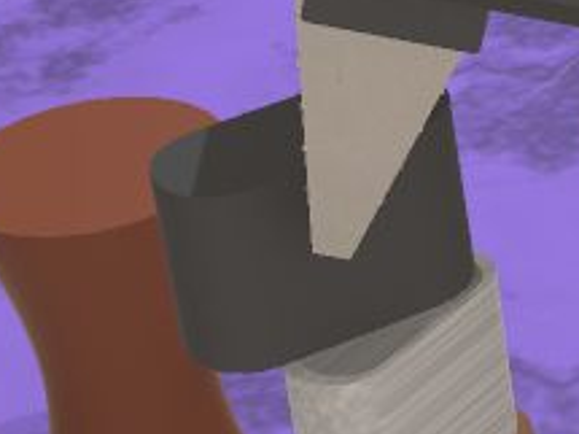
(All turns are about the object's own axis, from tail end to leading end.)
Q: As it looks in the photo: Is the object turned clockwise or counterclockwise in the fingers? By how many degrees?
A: counterclockwise, 30 degrees

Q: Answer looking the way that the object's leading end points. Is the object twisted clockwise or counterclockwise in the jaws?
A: counterclockwise

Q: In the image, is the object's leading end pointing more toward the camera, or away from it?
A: away

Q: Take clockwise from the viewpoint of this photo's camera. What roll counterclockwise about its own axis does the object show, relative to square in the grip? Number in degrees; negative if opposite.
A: 30

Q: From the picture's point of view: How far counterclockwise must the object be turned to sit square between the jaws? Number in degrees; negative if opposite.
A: -30
